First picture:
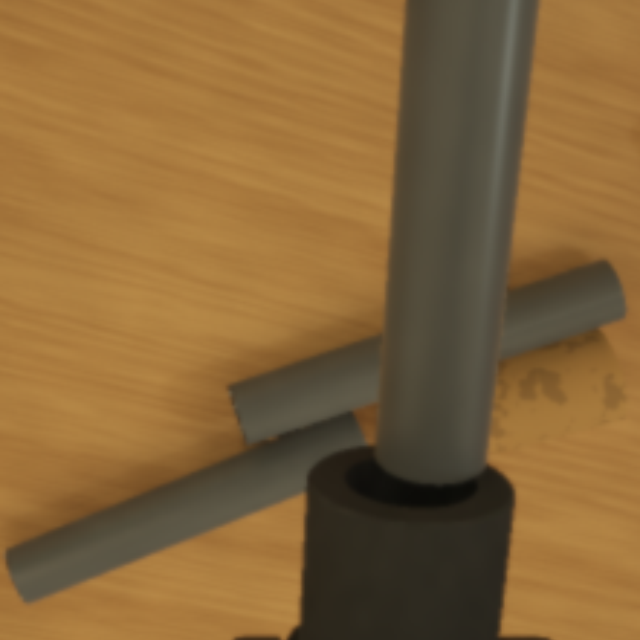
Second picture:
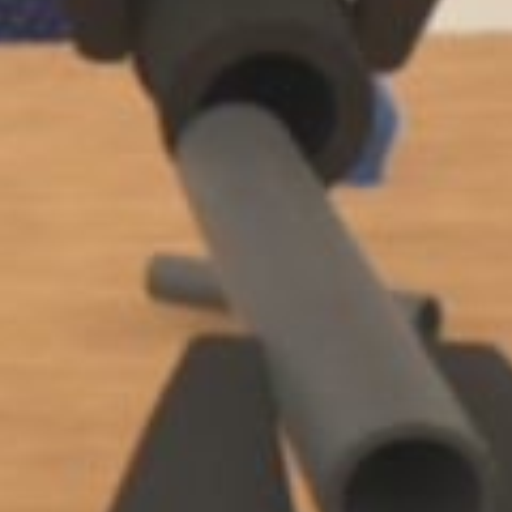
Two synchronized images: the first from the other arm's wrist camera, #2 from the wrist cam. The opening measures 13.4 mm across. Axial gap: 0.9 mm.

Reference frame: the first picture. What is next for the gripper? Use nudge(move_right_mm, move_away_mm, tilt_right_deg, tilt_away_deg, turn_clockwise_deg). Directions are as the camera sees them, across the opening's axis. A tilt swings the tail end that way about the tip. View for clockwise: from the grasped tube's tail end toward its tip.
nudge(-1.8, -5.1, 0, 8, 0)
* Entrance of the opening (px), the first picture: (410, 480)
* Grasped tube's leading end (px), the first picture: (430, 455)
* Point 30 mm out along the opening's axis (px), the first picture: (435, 188)
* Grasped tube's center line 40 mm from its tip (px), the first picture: (465, 74)
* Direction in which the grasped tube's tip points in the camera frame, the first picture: [0.03, 0.87, 0.50]
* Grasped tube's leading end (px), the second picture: (234, 161)
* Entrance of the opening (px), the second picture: (267, 115)
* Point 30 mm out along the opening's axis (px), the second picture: (315, 262)
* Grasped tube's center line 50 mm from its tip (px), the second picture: (342, 368)
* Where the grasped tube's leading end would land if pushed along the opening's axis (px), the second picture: (233, 157)
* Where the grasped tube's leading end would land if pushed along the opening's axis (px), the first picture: (429, 463)
